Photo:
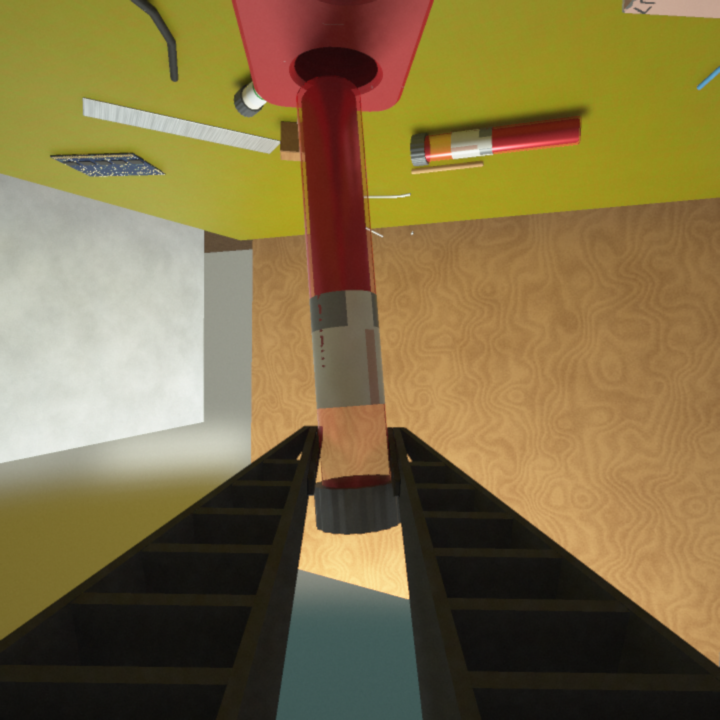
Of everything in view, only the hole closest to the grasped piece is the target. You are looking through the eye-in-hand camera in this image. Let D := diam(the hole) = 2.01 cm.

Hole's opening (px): [336, 74]
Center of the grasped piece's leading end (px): [328, 94]
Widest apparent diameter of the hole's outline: 84 px
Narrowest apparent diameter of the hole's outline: 45 px
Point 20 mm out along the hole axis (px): [334, 159]
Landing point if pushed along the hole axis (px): [328, 84]
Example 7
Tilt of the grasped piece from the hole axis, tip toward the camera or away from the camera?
Away
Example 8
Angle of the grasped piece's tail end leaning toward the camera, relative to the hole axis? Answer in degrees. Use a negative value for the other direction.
8
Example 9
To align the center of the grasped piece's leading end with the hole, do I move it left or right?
Right
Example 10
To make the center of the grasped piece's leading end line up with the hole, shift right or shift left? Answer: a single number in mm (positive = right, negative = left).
2
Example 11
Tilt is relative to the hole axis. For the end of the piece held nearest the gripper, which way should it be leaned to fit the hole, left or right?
left
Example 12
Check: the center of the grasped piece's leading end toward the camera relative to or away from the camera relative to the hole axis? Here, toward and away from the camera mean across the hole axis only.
Away
